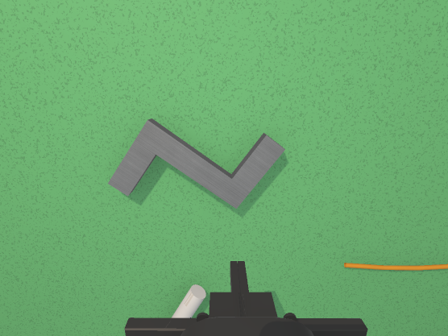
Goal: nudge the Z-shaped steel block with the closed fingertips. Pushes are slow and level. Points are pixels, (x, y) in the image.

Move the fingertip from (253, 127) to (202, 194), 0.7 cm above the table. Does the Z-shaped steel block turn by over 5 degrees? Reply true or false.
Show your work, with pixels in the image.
In the image, it goes mostly down.
The center of mass is at (195, 164).
The push's line passes right of the center of mass.
Pushing down, right of the center of mass, turns it clockwise.
Answer: true
